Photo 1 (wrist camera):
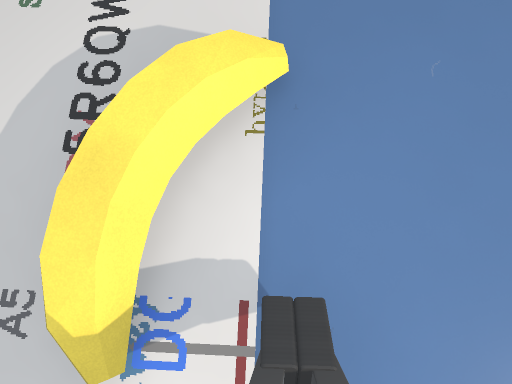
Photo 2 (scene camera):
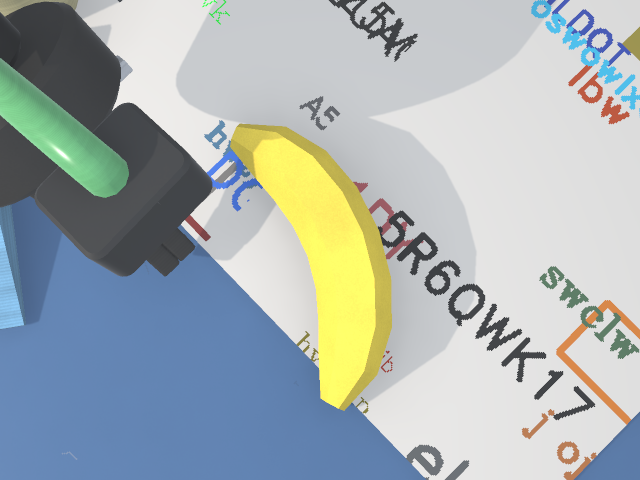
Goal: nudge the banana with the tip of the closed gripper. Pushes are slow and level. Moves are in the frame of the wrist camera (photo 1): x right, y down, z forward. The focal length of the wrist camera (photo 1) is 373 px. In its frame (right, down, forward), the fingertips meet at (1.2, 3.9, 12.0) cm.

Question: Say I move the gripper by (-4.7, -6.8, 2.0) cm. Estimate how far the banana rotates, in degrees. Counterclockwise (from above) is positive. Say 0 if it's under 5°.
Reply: 20

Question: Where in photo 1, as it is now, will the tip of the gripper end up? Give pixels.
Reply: (160, 112)
